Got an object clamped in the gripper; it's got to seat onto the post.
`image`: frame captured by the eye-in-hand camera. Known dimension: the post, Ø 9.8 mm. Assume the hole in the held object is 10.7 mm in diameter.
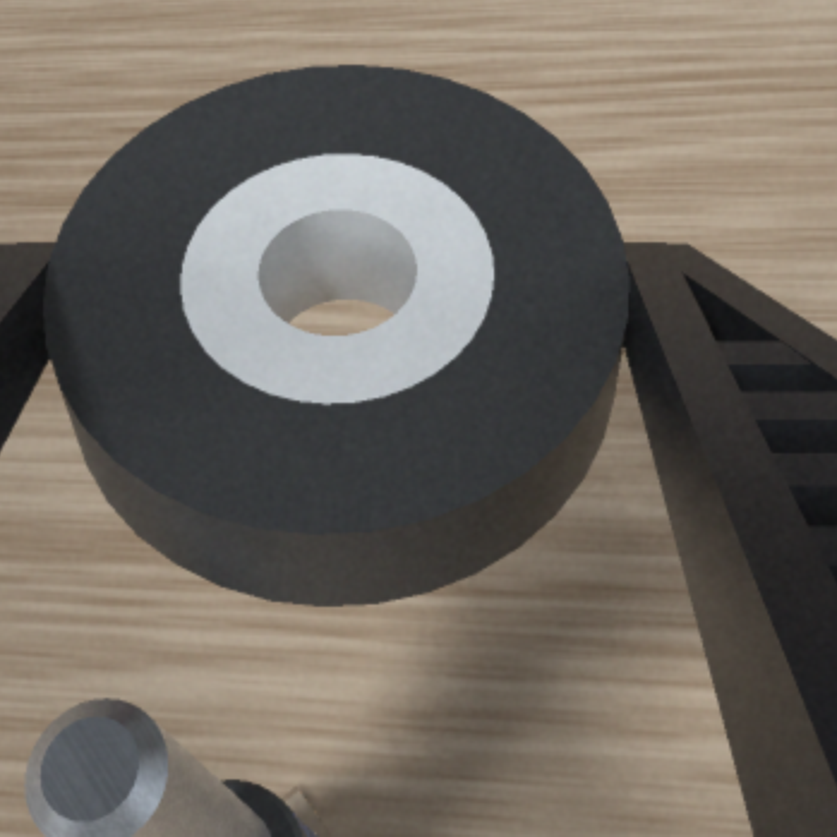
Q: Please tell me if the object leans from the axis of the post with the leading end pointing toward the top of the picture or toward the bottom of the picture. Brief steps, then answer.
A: Leading end at (344, 359)
10 mm back along its center line: (338, 275)
If it were straight, that would be at (322, 293)
The difference has a component of 18.5 px toward the top of the picture
At about 13.04 px/mm, that's 18.5 / 13.04 = 1.4 mm
Its rear end leans asin(1.4 / 10) = 8° that way, so its leading end points toward the bottom of the picture
Answer: down
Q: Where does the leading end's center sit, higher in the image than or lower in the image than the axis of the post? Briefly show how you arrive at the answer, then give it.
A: Leading end at (344, 359), post at (89, 768)
Gap along the axis ≈ 3.4 mm
Pushed straight on, it lands at (351, 378)
Its miss has a component of 381.3 px toward the top of the picture
Scale that way ≈ 13.91 px/mm
Offset = 381.3 / 13.91 = 27.4 mm
Answer: higher
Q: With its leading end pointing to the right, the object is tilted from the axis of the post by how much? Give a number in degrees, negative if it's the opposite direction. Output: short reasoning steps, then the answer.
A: Leading end at (344, 359)
10 mm back along its center line: (338, 275)
If it were straight, that would be at (322, 293)
The difference has a component of 14.6 px to the right
At about 14.69 px/mm, that's 14.6 / 14.69 = 1.0 mm
Its rear end leans asin(1.0 / 10) = 6° that way, so its leading end points to the left
Answer: -6
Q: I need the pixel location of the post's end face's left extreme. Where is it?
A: (40, 769)
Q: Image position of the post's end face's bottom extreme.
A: (83, 821)
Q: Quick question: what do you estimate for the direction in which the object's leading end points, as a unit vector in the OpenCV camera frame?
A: [0.00, 0.64, 0.77]
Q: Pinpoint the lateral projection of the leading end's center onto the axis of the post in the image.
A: (74, 757)
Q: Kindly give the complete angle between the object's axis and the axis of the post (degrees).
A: 10°
